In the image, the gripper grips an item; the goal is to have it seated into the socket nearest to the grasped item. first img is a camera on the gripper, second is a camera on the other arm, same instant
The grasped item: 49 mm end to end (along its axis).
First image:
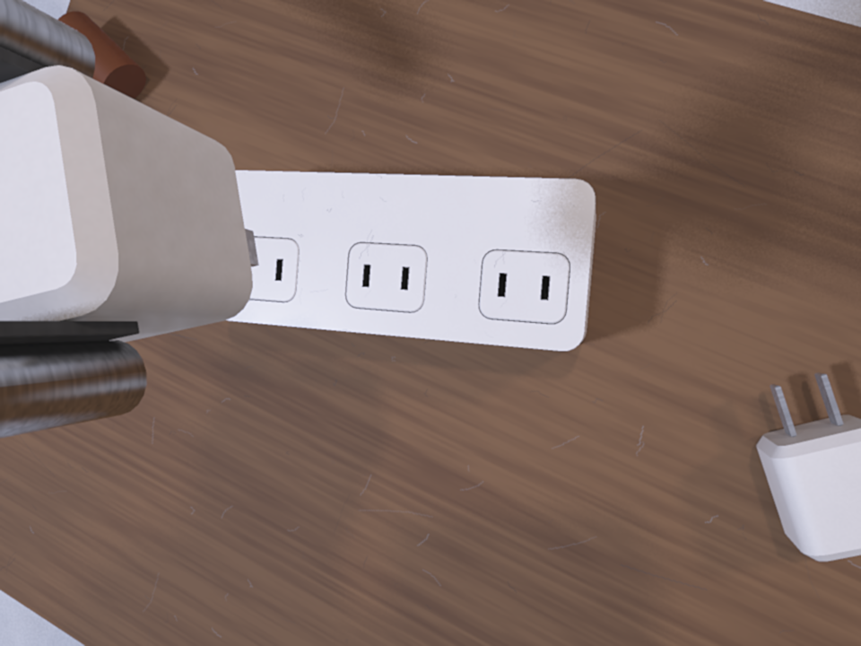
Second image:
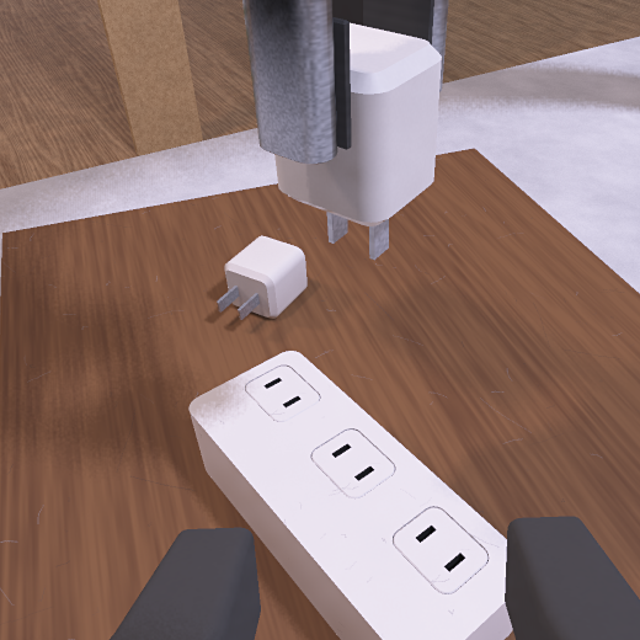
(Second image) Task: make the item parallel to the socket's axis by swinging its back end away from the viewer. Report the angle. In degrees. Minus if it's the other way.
1
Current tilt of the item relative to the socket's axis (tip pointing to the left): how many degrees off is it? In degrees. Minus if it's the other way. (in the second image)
-1
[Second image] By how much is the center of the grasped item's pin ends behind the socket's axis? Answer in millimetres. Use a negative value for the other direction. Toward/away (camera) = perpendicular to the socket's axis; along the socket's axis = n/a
0.4
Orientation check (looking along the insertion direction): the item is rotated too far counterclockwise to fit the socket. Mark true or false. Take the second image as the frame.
True
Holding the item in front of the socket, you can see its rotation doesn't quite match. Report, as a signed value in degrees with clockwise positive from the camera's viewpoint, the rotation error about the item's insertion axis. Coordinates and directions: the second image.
-16 degrees
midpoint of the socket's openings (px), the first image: (385, 277)
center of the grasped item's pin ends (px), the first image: (222, 256)
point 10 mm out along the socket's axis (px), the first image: (374, 274)
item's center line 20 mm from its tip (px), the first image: (148, 241)
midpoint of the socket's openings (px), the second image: (352, 461)
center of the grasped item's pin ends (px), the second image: (358, 246)
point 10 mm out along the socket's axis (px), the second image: (352, 443)
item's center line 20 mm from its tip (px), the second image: (356, 174)
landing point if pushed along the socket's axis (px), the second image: (360, 460)
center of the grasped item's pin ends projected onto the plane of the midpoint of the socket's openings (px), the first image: (380, 284)
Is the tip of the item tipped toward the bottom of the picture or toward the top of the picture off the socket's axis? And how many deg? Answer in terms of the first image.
down, 1°
